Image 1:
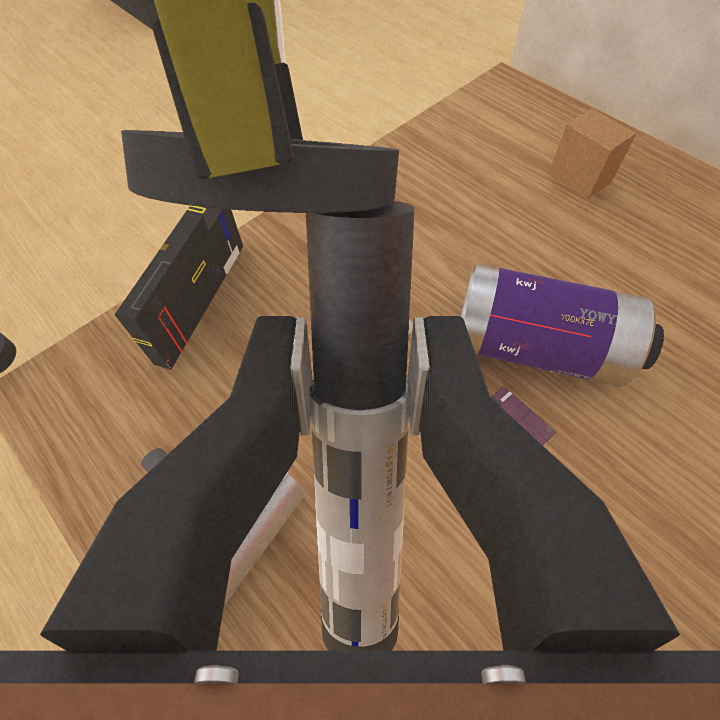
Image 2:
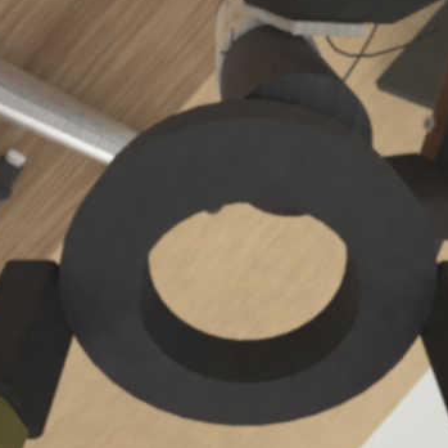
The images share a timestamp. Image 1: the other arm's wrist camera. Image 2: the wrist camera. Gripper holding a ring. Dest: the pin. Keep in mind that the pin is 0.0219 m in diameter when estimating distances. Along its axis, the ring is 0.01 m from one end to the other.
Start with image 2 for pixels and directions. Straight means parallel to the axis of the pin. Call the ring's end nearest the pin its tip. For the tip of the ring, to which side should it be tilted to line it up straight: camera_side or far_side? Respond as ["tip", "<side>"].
["tip", "camera_side"]
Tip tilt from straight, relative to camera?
4° away from the camera.
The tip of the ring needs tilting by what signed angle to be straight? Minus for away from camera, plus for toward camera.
+4°
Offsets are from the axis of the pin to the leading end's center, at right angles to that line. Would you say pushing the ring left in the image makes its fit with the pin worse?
Yes
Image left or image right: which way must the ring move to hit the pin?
Image right
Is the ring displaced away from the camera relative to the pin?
Yes
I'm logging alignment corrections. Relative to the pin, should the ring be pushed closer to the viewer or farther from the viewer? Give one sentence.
It should be pushed closer to the viewer.
